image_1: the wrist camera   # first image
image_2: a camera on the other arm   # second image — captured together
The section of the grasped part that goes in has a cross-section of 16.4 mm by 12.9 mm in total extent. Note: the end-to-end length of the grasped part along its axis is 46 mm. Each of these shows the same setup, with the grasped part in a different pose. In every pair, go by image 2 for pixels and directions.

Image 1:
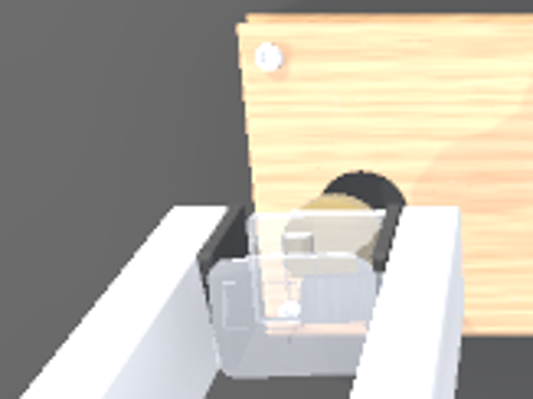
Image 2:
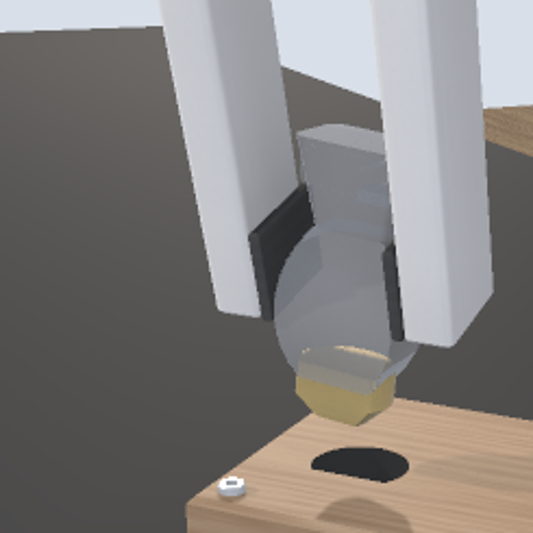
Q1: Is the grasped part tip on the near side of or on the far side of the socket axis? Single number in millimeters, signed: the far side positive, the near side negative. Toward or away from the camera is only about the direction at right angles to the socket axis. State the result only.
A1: -0.2

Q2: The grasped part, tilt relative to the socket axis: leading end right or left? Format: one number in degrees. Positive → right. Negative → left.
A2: -6

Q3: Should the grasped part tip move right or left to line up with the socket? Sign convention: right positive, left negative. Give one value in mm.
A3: 2.9
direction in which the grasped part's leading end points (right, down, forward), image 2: [-0.14, 0.88, 0.45]

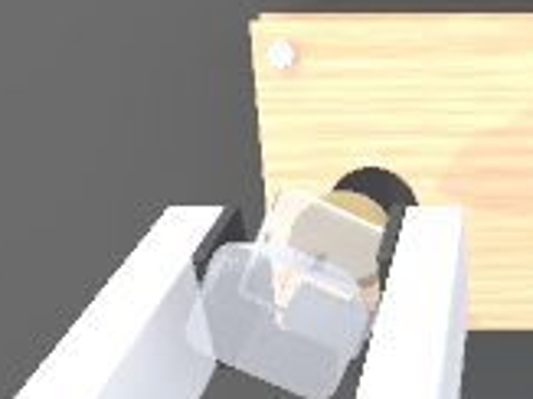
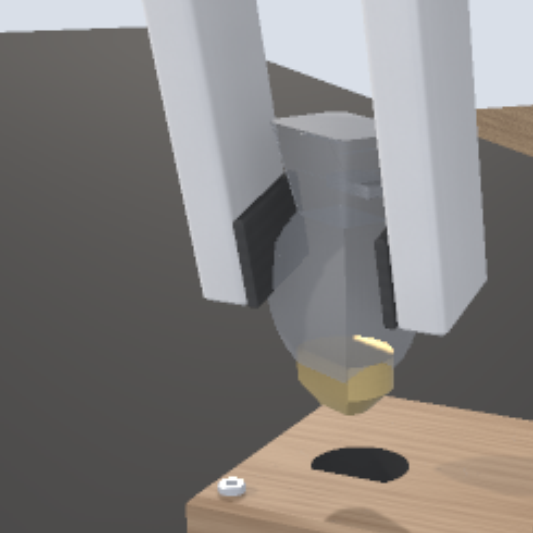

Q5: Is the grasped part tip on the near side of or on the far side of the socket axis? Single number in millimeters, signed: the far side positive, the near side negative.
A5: -0.3

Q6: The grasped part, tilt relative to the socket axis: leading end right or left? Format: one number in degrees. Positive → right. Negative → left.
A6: 0

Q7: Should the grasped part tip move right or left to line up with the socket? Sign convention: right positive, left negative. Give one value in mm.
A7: 2.4
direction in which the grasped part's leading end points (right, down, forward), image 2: [-0.03, 0.89, 0.46]

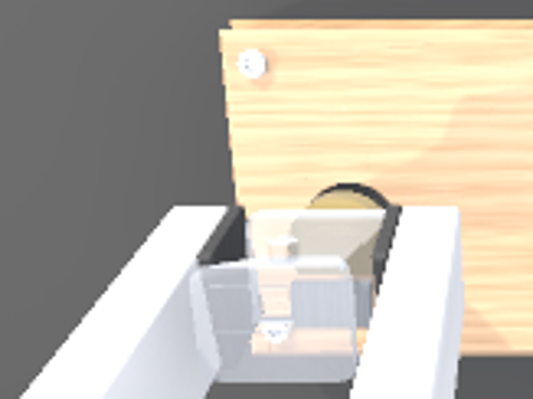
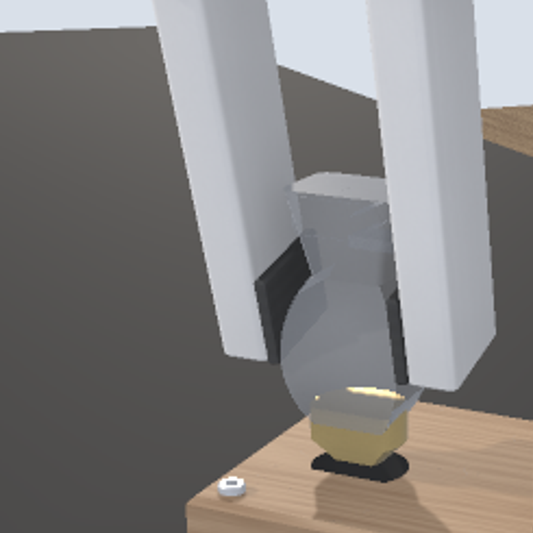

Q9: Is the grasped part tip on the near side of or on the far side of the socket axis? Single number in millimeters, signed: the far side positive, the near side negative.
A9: -0.1

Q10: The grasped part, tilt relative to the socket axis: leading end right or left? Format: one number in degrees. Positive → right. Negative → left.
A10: 0

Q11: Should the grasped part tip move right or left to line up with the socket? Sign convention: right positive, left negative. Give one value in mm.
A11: 0.1
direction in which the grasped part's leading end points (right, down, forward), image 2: [-0.03, 0.89, 0.46]

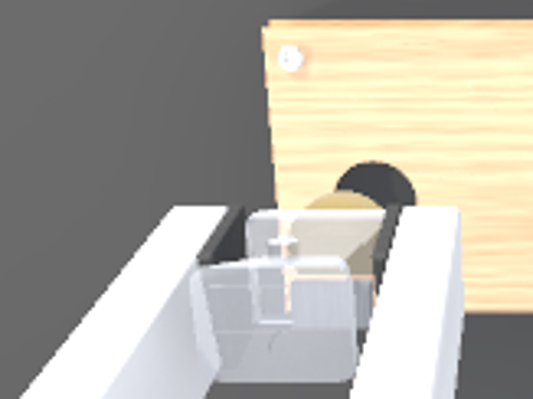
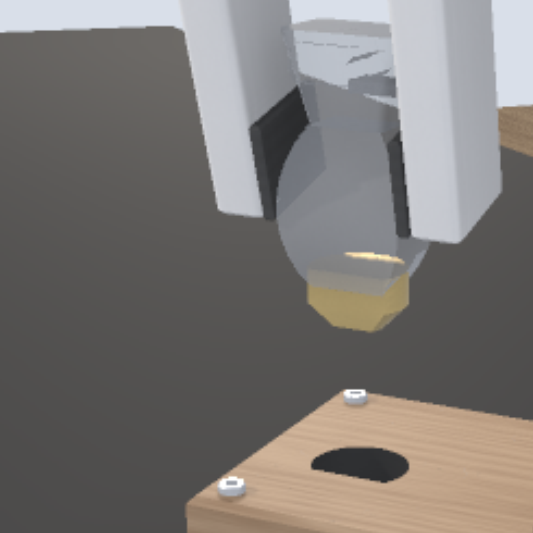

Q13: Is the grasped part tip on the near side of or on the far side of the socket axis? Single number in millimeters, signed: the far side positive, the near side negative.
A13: 0.0

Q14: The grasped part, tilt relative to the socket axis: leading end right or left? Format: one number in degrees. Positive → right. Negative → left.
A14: 0

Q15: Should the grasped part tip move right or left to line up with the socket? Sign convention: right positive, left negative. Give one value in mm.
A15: 0.0
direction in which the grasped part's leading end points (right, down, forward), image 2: [-0.03, 0.89, 0.46]
